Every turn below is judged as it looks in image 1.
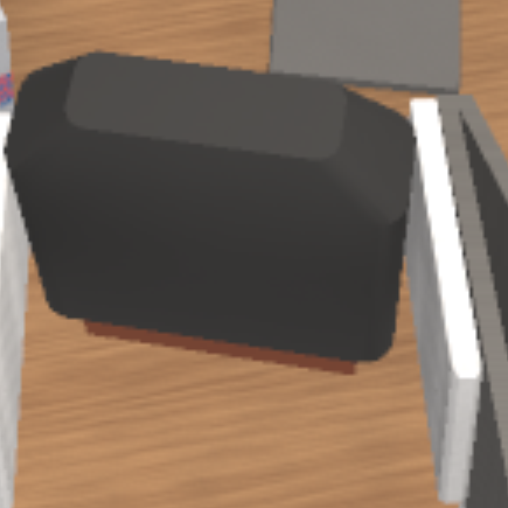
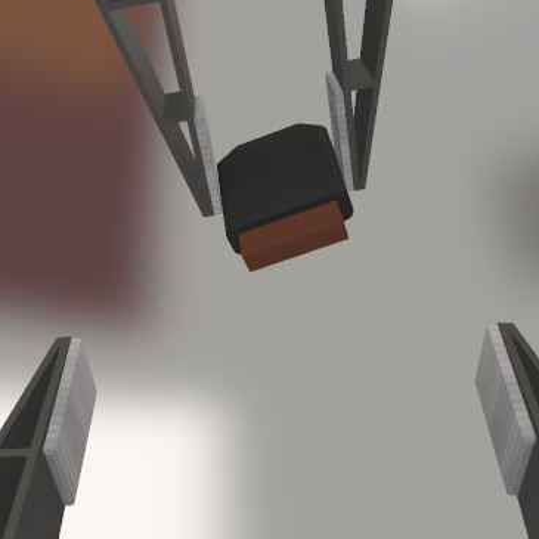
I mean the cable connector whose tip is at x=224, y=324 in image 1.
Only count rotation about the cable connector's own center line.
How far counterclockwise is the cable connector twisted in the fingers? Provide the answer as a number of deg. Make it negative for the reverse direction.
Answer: -11
